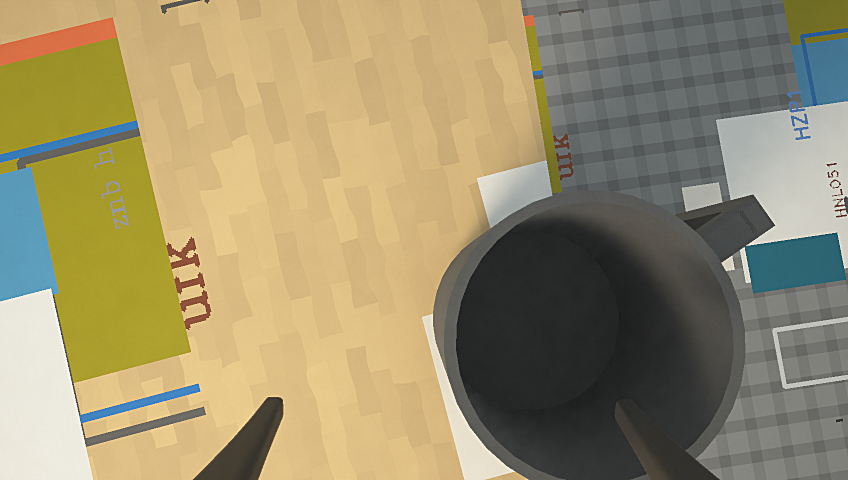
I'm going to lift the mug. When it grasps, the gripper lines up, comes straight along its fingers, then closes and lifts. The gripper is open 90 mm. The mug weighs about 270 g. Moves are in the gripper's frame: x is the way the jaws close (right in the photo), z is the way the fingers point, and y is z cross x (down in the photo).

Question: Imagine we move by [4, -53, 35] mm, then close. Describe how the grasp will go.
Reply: A finger hits the mug on the way in.
